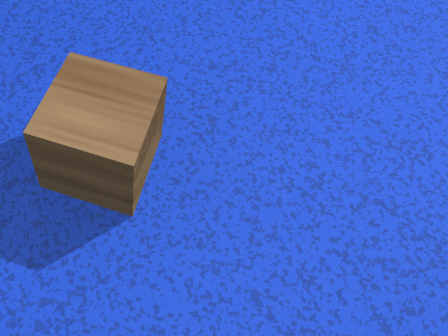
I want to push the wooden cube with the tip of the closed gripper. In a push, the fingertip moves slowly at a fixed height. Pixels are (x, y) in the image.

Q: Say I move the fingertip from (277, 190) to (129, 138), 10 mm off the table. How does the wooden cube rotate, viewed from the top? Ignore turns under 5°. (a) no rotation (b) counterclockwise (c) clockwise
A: b
